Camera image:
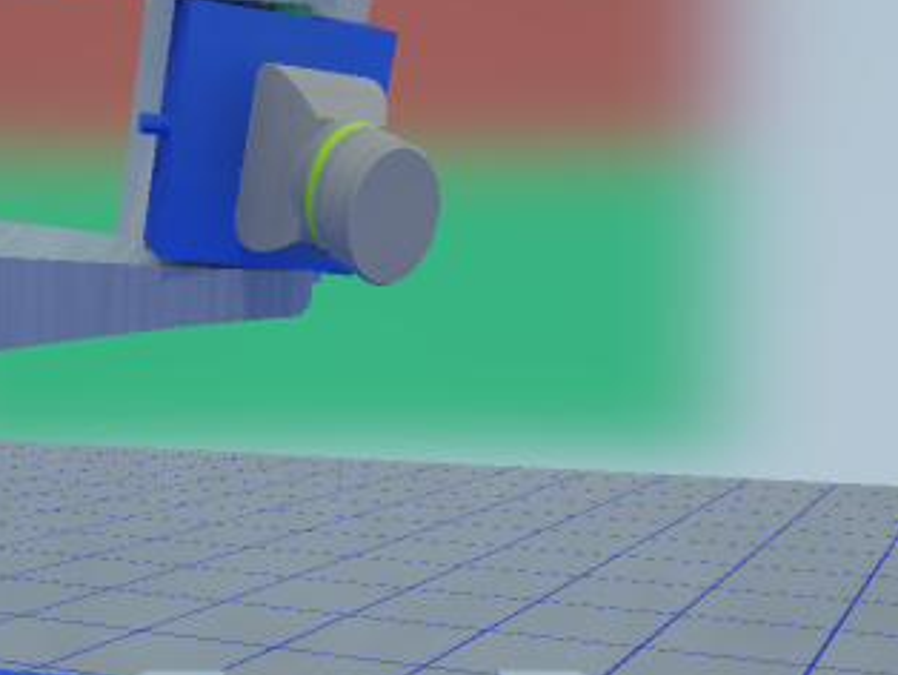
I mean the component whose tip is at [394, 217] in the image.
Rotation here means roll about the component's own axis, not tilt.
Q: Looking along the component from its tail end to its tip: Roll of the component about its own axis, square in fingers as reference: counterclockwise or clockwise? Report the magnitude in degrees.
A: Counterclockwise, 5 degrees

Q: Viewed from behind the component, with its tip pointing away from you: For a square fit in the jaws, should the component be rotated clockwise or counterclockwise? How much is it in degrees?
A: Clockwise, 5 degrees

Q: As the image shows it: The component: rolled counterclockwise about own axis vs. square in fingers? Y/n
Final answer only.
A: No
